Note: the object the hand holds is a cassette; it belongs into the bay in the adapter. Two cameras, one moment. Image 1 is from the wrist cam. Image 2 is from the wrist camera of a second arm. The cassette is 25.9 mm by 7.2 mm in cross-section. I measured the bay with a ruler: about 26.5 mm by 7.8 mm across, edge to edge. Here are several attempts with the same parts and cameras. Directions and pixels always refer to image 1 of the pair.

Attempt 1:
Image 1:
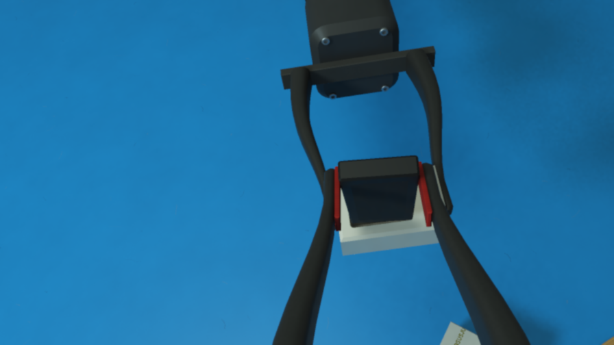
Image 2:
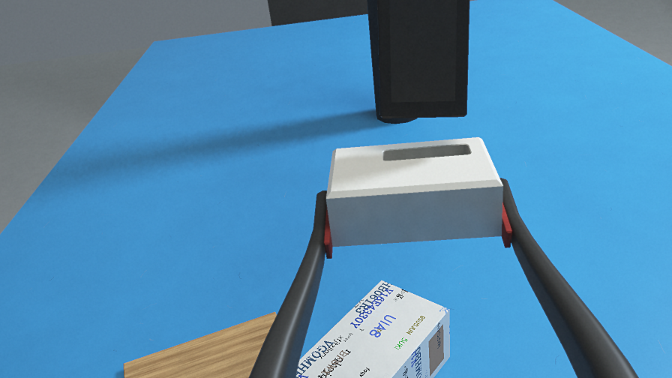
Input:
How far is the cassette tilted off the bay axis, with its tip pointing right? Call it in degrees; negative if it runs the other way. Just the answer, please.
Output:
1

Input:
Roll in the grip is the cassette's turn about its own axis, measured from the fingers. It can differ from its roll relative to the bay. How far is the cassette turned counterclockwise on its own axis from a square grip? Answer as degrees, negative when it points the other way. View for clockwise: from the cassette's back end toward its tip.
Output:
0
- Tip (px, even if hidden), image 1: (381, 213)

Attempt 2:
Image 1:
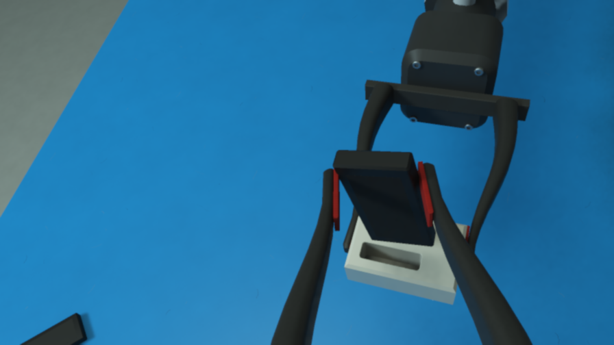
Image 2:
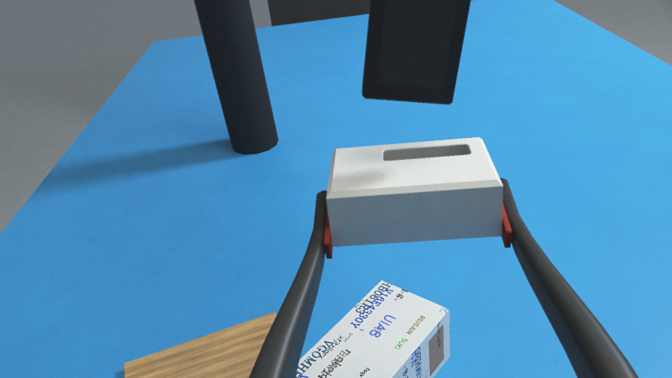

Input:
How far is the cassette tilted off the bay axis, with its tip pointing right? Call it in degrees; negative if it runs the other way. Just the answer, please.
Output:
10

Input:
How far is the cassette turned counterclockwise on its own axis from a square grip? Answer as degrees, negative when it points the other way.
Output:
-16
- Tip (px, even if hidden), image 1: (403, 236)

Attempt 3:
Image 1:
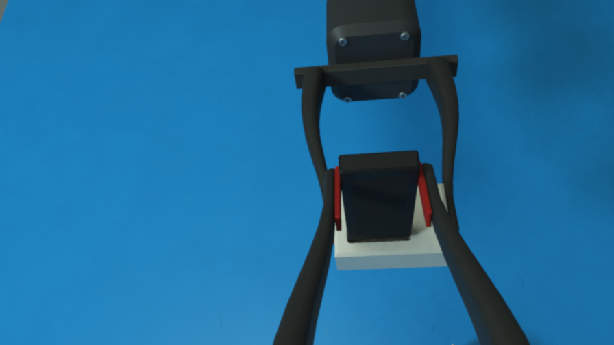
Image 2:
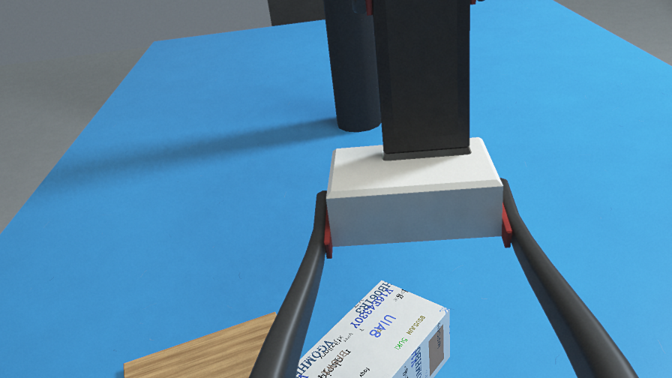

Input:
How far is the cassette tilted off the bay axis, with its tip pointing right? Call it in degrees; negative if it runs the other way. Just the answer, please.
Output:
0

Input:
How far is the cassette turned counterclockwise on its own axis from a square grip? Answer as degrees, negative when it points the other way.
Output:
0
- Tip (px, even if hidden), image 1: (378, 231)

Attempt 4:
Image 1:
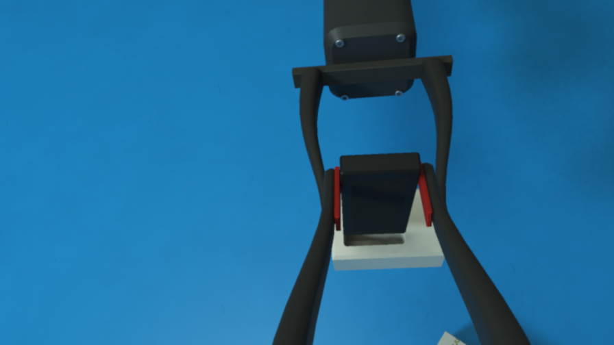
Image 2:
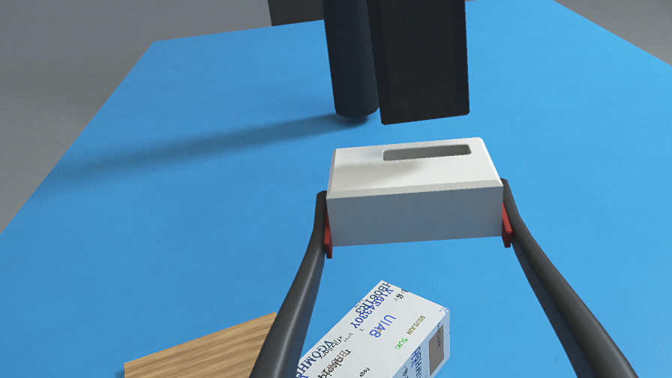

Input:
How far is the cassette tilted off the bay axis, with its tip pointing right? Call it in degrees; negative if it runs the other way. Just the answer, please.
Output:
-2

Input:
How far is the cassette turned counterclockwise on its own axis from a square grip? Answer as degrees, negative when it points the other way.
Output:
0
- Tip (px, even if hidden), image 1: (373, 226)

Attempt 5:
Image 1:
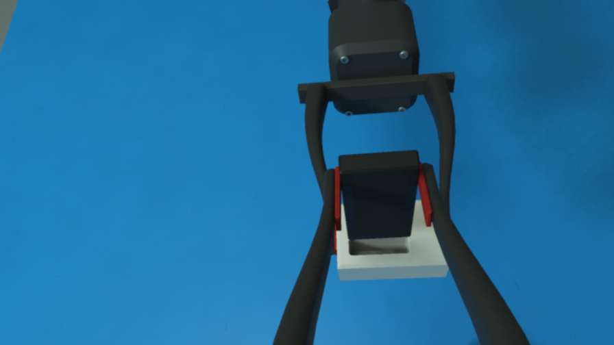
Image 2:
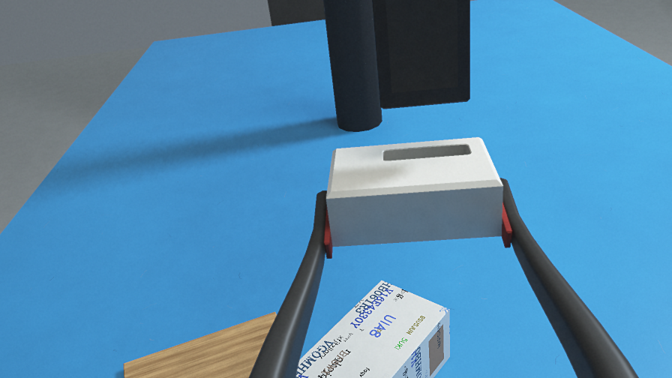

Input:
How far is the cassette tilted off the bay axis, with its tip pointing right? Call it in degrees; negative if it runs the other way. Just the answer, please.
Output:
0

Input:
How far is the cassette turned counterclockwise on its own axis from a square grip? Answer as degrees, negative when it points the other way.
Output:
0
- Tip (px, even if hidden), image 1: (378, 231)

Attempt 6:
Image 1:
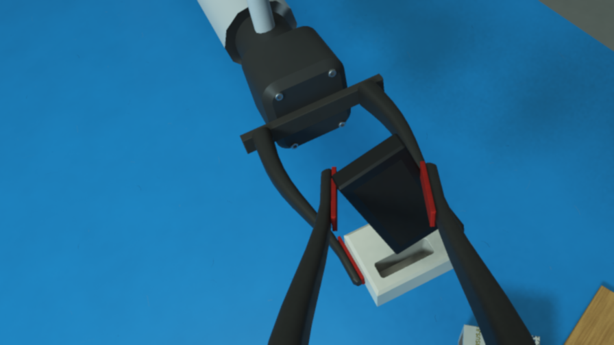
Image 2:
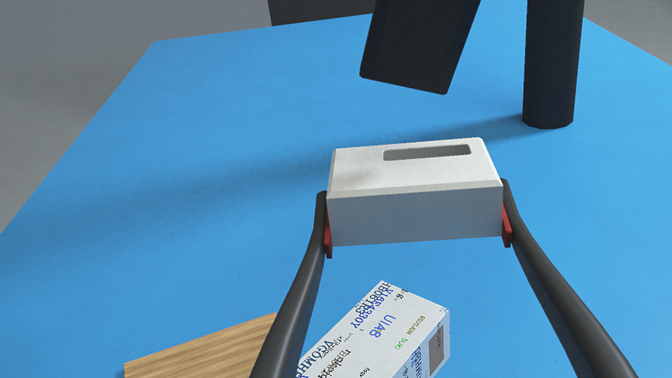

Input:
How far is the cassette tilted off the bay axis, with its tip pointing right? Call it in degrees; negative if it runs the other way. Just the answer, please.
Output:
21

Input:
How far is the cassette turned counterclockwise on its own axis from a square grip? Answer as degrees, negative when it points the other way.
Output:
23
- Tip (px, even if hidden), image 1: (420, 232)
